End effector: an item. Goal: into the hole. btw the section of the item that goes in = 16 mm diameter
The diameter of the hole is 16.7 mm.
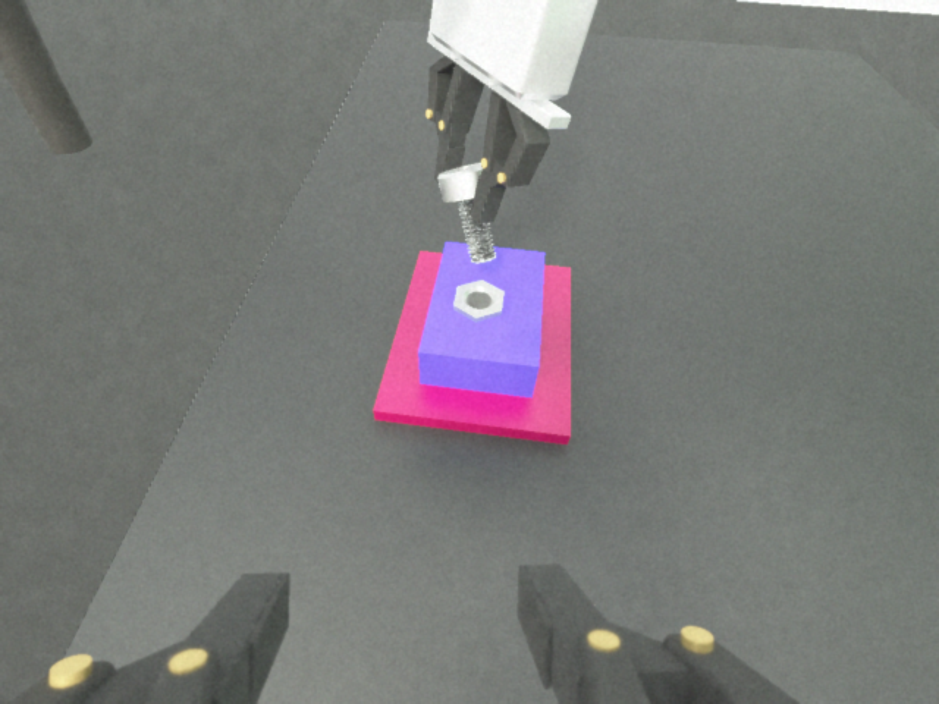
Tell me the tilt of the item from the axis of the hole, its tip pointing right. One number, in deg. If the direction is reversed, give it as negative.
16

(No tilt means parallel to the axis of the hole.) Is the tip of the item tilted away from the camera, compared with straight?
No

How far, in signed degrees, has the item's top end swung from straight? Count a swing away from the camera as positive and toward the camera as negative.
+25°

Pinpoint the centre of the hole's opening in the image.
(479, 297)

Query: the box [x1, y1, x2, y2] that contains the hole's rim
[466, 288, 492, 307]

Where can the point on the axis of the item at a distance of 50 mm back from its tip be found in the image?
(464, 172)

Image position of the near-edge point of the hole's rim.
(478, 307)

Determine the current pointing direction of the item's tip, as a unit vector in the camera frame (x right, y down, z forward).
[0.22, 0.89, 0.41]

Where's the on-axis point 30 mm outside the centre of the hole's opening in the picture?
(482, 261)

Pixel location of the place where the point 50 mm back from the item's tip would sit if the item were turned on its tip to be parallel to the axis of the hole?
(489, 184)

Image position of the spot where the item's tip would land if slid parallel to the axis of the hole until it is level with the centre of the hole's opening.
(480, 297)
